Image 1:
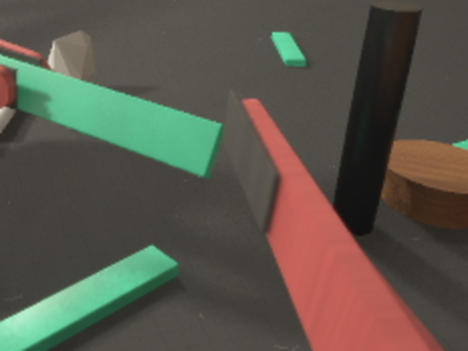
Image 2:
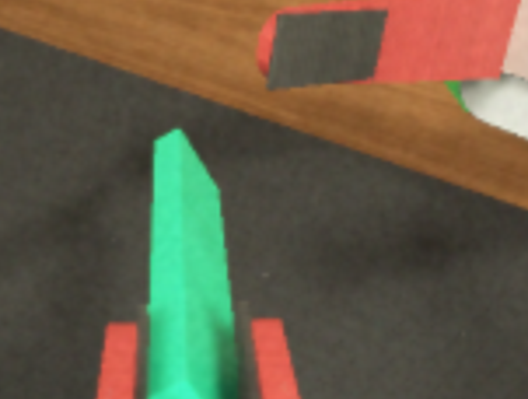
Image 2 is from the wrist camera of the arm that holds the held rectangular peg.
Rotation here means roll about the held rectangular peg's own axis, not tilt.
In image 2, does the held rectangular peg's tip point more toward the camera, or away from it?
Away
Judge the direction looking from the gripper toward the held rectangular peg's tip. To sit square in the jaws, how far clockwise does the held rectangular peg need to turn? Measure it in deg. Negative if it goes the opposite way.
30
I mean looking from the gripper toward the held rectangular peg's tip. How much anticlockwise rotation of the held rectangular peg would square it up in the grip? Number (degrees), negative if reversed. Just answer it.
-30
